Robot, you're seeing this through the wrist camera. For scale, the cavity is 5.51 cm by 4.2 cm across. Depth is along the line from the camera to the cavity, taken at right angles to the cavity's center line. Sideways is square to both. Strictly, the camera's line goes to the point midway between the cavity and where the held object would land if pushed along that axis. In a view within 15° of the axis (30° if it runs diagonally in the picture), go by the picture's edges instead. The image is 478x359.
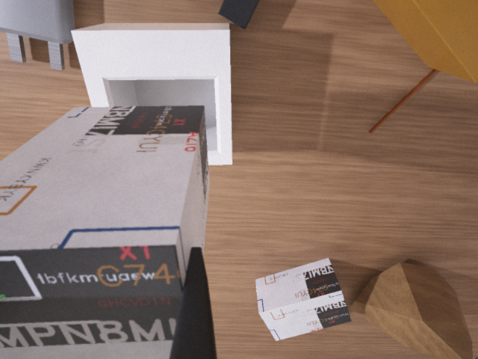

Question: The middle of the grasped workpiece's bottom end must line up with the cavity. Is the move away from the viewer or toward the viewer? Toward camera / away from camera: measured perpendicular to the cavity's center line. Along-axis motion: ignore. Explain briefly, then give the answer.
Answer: Tip at (148, 148), cavity at (166, 119)
Gap along the axis ≈ 41.2 mm
Pushed straight in, it lands at (165, 115)
Its miss has a component of 2.8 px toward the viewer
Scale that way ≈ 1.67 px/mm
Offset = 2.8 / 1.67 = 1.7 mm
Answer: away
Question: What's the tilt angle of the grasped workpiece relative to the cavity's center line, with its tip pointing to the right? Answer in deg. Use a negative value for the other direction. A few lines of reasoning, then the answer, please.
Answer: Tip at (148, 148)
50 mm back along its center line: (108, 226)
If it were straight, that would be at (107, 226)
The difference has a component of 0.2 px to the right
At about 3.72 px/mm, that's 0.2 / 3.72 = 0.1 mm
Its tail end leans asin(0.1 / 50) = 0° that way
Answer: 0
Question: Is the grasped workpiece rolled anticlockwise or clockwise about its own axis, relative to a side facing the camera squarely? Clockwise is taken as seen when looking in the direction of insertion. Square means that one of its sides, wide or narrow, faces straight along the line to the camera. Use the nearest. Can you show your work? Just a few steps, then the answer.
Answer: Across its tip, its midline runs from (88, 150) to (207, 147)
Square to the camera, that would run from (88, 119) to (200, 174)
So it's rolled about 32° anticlockwise
Answer: anticlockwise
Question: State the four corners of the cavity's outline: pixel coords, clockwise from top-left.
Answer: (106, 81), (214, 79), (217, 152), (124, 154)
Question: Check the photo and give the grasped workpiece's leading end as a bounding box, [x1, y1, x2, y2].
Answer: [75, 105, 209, 186]
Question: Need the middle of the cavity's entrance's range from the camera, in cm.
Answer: 17.0 cm
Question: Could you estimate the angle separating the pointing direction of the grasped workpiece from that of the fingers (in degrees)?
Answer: 0°
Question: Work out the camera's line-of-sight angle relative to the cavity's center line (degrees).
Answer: 23°
